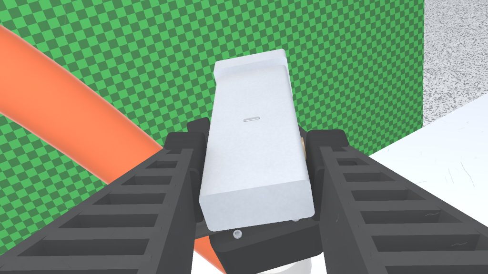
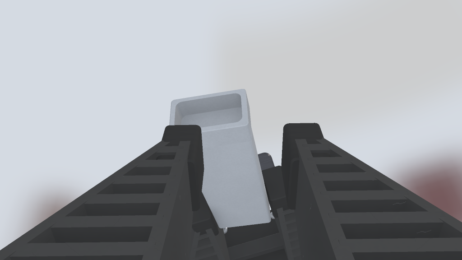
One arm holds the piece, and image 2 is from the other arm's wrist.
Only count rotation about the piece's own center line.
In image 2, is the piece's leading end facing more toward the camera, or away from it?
toward
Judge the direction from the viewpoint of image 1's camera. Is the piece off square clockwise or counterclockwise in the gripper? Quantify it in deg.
counterclockwise, 10.3°
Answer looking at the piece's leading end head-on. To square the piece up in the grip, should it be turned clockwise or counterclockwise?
counterclockwise
